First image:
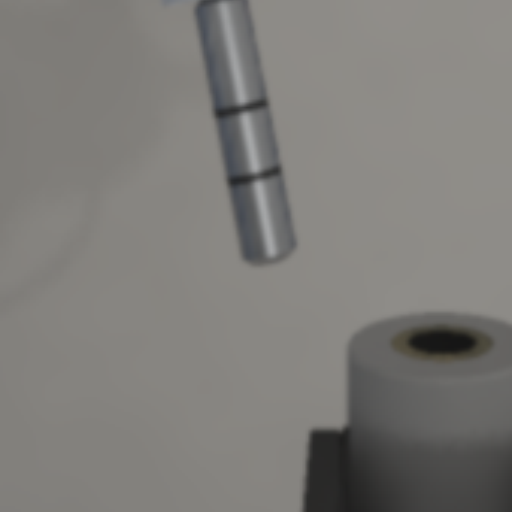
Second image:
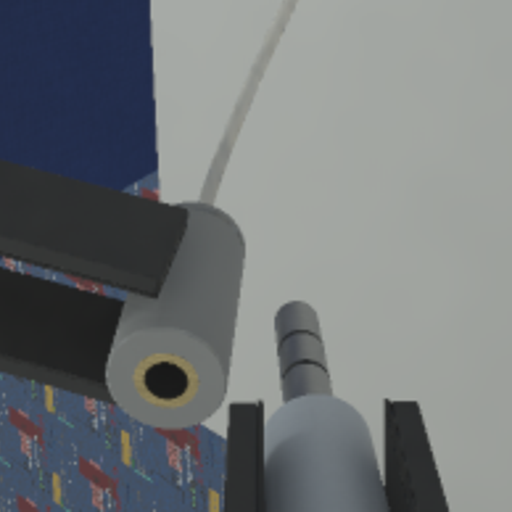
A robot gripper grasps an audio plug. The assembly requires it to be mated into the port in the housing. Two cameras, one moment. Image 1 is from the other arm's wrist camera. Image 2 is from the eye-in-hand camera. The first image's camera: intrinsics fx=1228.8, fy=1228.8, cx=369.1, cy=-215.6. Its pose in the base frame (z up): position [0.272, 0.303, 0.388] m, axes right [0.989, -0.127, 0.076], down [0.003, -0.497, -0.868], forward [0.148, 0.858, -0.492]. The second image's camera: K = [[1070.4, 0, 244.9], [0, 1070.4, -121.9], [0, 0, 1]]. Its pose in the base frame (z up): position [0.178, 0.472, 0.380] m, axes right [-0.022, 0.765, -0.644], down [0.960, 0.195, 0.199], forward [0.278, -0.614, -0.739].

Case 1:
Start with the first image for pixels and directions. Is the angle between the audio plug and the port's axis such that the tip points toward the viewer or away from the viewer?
Toward
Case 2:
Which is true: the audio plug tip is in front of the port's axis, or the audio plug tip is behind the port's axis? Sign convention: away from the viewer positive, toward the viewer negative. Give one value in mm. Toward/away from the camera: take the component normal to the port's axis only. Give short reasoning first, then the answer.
The first image: tip at [270, 260], port at [442, 342]
The second image: tip at [295, 318], port at [166, 380]
Let g be the gap along the axis, d the offset away from the first image's camera, and s the offset to the right in the first image
s ≈ -17.8 mm
In the first image it looks 8.2 mm out along the axis: 0.95 g + 0.32 d + 0.02 s = 8.2
In the second image it looks 16.4 mm across the axis (right is positive): 1.0 d + 0.04 s = 16.4
Solving: g = 3.2 mm, d = 17.1 mm
Final answer: 17.1
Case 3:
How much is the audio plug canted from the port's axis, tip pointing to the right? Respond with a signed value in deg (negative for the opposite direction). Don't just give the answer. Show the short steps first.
Tip at [270, 260]
20 mm back along its center line: [235, 81]
If it were straight, that would be at [270, 78]
The difference has a component of 35.5 px to the left
At about 8.79 px/mm, that's 35.5 / 8.79 = 4.0 mm
Its tail end leans asin(4.0 / 20) = 12° that way, so its tip points to the right
Final answer: 12
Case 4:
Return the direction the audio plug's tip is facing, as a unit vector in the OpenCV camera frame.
[0.21, 0.96, -0.17]
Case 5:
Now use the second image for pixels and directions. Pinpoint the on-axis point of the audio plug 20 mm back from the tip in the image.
[308, 398]
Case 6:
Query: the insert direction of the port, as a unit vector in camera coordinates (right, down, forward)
[0.08, -0.28, 0.96]
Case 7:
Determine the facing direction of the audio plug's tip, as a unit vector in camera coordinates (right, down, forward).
[-0.03, -0.09, 1.00]
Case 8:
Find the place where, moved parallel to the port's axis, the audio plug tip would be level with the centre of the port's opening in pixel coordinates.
[296, 303]
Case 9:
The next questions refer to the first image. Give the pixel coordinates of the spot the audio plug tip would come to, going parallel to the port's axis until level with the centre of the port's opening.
[271, 290]
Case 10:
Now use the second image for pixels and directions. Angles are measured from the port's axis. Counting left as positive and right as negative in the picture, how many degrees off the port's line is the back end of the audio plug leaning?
-5°
